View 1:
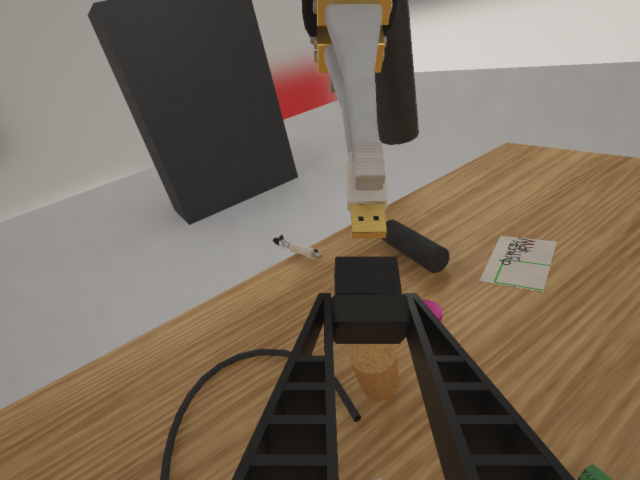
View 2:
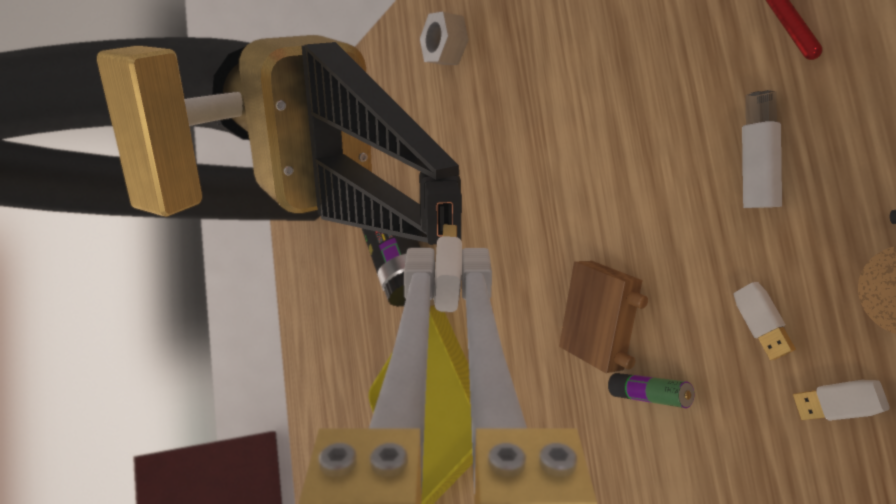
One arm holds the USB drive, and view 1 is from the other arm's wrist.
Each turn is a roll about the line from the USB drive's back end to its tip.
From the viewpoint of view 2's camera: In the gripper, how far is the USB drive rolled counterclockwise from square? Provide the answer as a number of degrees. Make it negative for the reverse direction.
-4

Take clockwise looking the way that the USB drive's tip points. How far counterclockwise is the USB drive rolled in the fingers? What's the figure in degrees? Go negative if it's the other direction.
-4
